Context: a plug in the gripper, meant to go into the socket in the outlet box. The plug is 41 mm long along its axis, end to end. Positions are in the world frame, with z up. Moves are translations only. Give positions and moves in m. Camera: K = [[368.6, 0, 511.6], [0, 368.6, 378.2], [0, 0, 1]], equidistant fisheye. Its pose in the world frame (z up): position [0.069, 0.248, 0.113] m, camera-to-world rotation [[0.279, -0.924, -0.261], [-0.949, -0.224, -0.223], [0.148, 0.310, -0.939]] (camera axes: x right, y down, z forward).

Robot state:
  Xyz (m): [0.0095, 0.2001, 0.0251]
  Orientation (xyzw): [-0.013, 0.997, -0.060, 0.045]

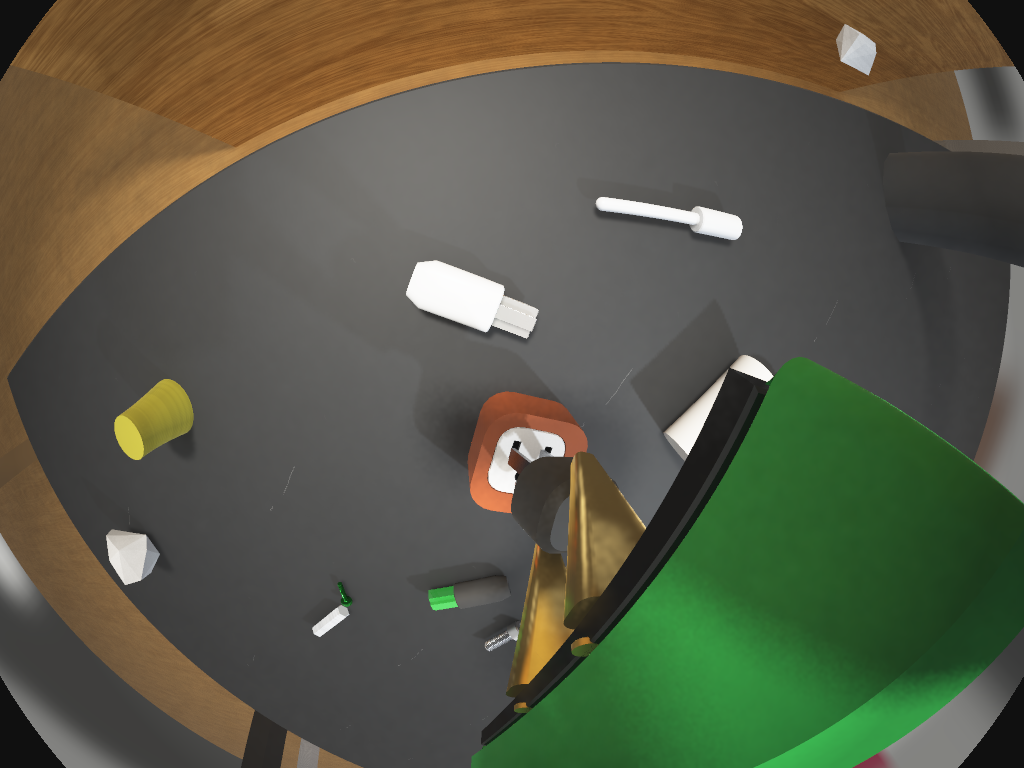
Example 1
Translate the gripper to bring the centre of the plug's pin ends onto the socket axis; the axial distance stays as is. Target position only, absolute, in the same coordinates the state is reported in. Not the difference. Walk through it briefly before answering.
Now at [0.0095, 0.2001, 0.0251]
Move by [0.0006, -0.0020, 0.0000]
x: 0.0095 + 0.0006 = 0.0101
y: 0.2001 - 0.0020 = 0.1981
z: 0.0251 + 0.0000 = 0.0251
So: [0.0101, 0.1981, 0.0251]

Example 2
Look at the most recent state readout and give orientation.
[-0.013, 0.997, -0.060, 0.045]

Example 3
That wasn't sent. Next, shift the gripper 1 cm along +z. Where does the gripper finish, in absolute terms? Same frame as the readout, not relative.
[0.0095, 0.2001, 0.0351]
